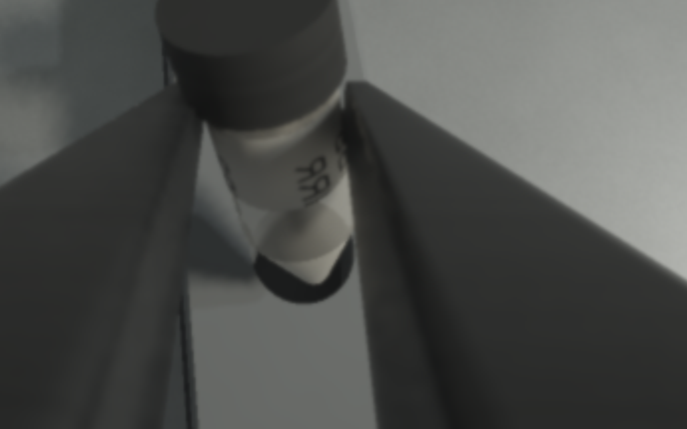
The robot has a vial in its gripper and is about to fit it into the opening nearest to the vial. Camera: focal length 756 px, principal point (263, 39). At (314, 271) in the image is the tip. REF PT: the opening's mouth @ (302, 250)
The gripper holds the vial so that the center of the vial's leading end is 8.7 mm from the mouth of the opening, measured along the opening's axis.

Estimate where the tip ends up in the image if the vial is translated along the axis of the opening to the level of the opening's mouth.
(310, 282)

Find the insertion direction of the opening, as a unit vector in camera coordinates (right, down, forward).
[0.00, 0.45, 0.89]

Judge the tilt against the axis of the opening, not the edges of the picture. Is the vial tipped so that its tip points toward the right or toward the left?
Its tip points toward the right.

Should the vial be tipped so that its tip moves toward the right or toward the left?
Its tip should move toward the left.

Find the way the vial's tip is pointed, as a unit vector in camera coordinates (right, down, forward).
[0.19, 0.76, 0.62]

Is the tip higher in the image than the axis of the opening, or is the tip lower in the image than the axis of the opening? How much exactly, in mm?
Lower, 4.5 mm

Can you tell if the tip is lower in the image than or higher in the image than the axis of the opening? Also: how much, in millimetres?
Lower, 4.5 mm

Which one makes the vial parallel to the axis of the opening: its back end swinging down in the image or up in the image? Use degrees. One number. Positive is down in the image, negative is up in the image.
23

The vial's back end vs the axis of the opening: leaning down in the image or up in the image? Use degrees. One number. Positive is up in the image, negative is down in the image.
23

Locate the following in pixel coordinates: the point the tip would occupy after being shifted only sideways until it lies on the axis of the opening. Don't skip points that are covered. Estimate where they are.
(305, 236)

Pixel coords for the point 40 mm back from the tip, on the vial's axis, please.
(255, 38)

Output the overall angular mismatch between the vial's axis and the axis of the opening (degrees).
26 deg
